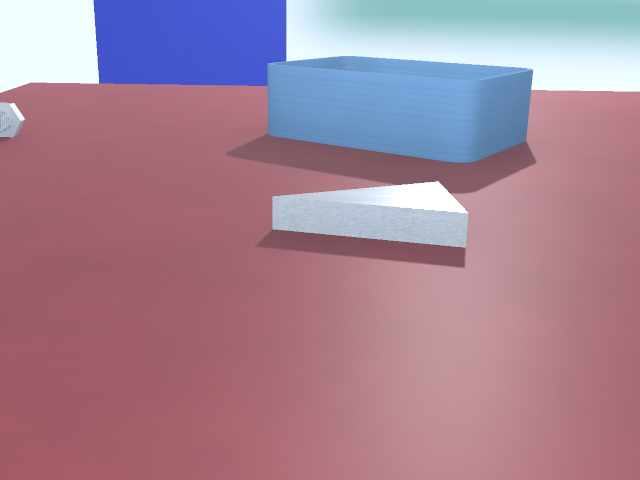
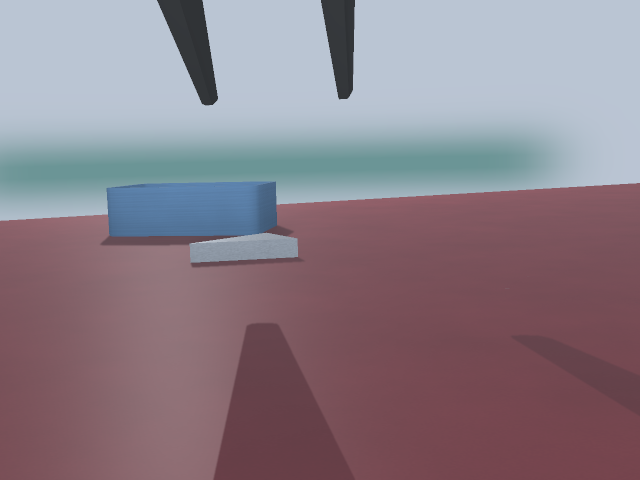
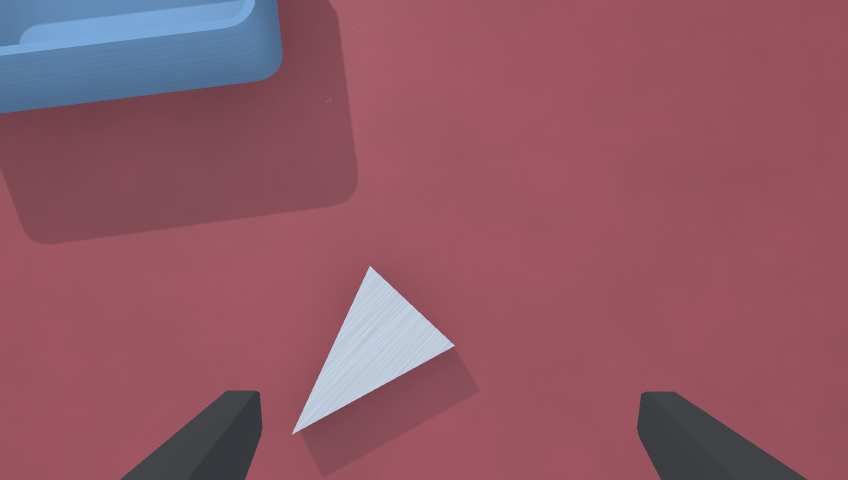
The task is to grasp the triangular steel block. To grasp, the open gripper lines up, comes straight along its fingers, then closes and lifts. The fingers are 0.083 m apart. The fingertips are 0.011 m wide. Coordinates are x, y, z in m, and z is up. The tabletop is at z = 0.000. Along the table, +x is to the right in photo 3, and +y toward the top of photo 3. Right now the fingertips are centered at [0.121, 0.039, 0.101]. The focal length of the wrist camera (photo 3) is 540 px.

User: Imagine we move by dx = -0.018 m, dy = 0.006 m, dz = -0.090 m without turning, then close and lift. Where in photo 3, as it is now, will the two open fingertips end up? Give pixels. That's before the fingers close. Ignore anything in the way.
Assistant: [282, 363] and [498, 364]

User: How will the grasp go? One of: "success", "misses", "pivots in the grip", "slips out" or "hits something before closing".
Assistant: slips out

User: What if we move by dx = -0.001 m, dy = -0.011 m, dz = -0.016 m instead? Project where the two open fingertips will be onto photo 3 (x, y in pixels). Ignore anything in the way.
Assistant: [274, 449] and [613, 450]
